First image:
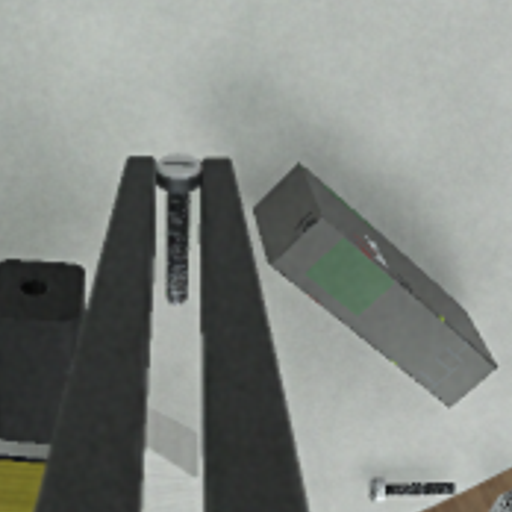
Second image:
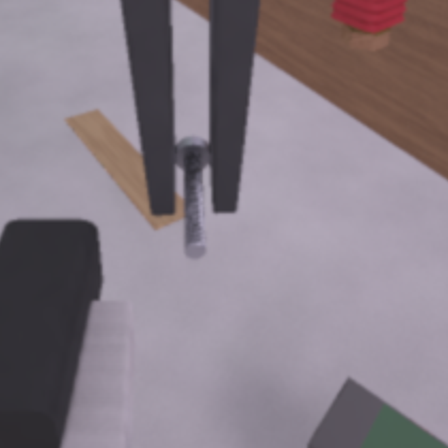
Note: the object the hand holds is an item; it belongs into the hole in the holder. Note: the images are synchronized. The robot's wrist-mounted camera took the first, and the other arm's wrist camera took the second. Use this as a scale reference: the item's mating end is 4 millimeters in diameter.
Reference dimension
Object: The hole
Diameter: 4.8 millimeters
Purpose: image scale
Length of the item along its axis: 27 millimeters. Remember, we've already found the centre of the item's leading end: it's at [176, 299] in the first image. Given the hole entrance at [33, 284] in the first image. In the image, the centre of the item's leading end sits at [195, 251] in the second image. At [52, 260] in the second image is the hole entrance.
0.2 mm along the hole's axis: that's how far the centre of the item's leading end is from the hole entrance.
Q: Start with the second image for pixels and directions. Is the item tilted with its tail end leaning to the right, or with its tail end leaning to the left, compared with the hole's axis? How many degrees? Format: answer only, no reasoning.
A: 3 degrees left
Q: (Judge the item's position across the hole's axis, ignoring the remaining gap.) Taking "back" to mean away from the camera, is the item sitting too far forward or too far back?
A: too far forward
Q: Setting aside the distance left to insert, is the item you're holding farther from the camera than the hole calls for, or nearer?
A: Nearer
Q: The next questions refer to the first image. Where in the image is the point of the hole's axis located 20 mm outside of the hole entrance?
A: [30, 188]
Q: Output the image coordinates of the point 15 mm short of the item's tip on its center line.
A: [177, 227]
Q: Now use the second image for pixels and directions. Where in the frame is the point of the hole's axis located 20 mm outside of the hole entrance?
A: [76, 180]
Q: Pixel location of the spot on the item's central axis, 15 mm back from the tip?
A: [193, 189]
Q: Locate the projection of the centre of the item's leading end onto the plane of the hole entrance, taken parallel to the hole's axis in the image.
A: [195, 252]
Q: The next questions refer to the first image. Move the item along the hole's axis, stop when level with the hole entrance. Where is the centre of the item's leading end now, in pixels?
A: [176, 300]
